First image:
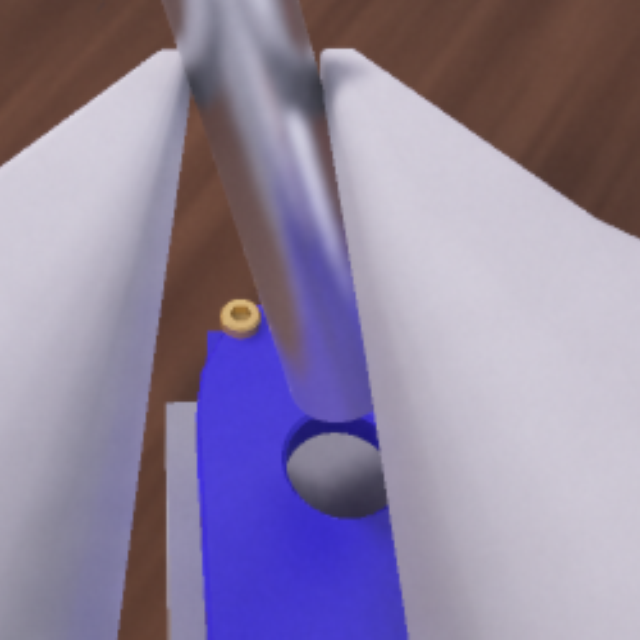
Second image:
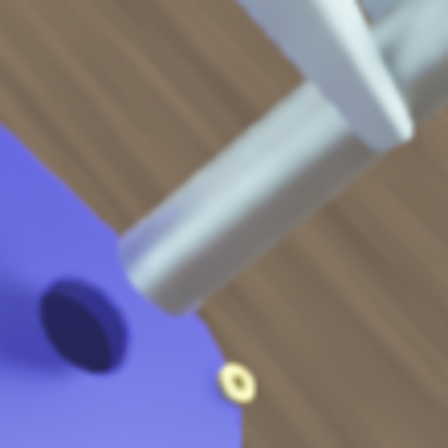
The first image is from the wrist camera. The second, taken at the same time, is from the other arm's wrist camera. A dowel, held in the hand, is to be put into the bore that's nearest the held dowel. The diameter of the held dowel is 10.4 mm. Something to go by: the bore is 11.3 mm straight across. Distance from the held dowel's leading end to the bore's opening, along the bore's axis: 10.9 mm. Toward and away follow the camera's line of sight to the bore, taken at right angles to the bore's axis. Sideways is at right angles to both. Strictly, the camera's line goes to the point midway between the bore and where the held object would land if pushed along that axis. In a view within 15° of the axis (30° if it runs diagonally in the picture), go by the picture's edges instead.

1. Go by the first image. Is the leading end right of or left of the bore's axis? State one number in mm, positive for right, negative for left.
-1
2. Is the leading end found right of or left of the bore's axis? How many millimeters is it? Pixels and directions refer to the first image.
Left, 1 mm
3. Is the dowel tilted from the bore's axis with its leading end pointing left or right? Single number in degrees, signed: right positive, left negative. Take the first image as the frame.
17
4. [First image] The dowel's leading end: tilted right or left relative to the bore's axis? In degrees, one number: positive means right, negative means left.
17
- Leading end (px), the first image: [342, 373]
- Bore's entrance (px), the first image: [343, 460]
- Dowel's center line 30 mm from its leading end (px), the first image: [265, 114]
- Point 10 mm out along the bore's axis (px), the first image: [351, 385]
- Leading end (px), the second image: [154, 276]
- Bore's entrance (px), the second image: [86, 325]
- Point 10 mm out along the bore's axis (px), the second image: [141, 280]
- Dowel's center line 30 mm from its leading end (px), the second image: [374, 94]
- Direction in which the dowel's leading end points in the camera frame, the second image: [-0.71, 0.56, 0.43]
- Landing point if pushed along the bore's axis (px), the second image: [93, 325]
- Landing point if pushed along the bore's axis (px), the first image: [334, 454]
